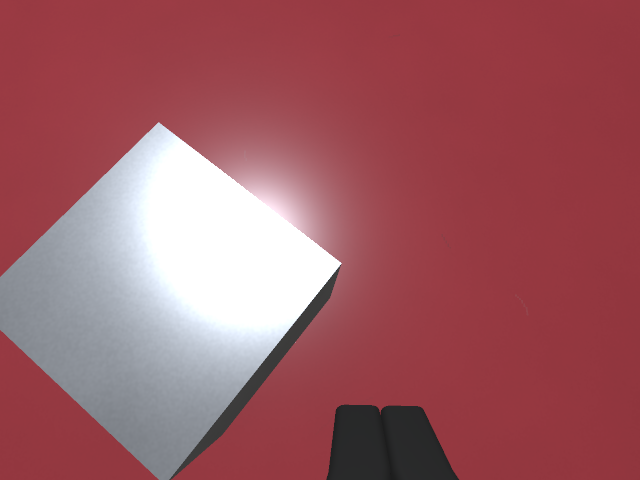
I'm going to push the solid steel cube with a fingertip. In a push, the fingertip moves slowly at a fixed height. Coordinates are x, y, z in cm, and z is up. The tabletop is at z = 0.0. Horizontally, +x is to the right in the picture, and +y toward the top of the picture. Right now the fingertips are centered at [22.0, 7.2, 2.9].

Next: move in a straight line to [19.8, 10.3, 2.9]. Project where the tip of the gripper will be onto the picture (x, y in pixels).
[282, 283]

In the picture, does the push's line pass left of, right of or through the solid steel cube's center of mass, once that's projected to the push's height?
Right of it

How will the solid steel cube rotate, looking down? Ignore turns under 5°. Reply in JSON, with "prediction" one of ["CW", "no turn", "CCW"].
{"prediction": "CCW"}
